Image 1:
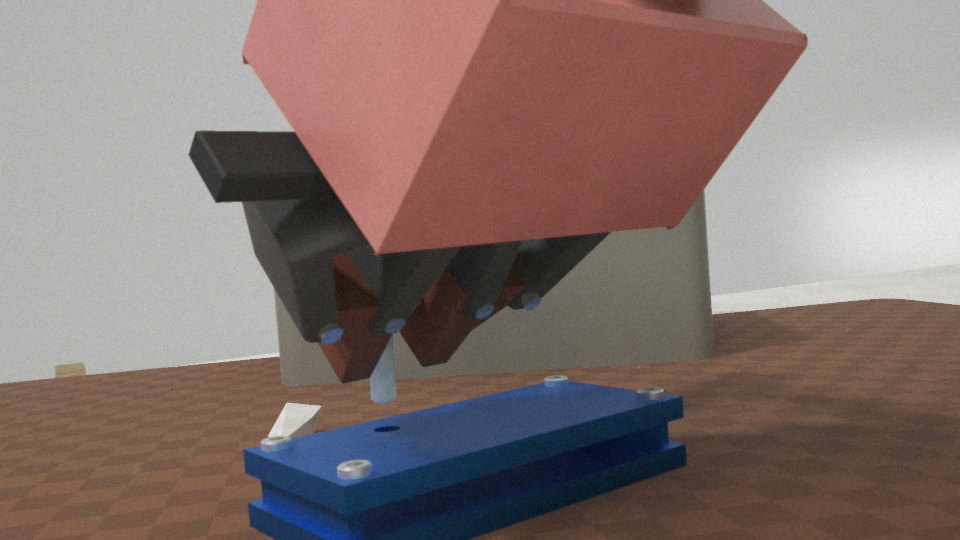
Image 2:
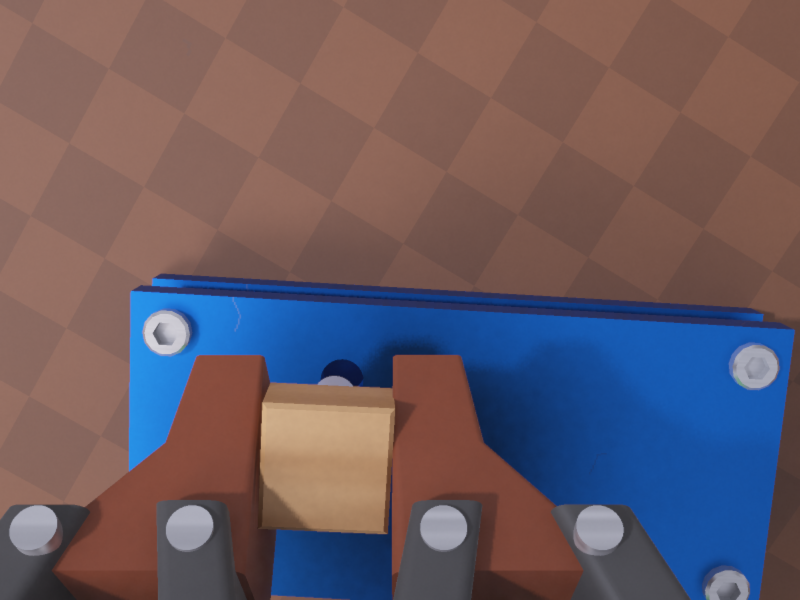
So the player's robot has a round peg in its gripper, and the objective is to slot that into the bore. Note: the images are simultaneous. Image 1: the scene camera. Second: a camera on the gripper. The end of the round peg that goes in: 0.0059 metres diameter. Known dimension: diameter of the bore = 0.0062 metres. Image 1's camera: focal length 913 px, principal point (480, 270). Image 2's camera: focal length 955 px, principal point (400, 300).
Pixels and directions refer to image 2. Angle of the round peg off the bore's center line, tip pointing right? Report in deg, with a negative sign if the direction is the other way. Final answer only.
-2
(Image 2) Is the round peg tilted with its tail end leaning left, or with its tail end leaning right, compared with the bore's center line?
right
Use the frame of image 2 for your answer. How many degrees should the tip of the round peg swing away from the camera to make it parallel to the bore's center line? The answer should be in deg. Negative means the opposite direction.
-2
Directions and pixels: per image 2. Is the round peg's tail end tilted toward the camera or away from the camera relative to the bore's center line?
toward
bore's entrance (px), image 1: (387, 428)
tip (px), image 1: (383, 400)
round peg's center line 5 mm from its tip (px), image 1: (382, 379)
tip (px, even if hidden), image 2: (334, 396)
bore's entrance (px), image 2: (342, 380)
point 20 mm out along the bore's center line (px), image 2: (332, 421)
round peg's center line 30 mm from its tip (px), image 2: (326, 466)
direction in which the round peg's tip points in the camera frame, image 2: [-0.04, -0.15, 0.99]
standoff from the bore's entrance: 7 mm
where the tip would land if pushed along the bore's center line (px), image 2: (337, 383)
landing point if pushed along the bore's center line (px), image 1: (386, 429)
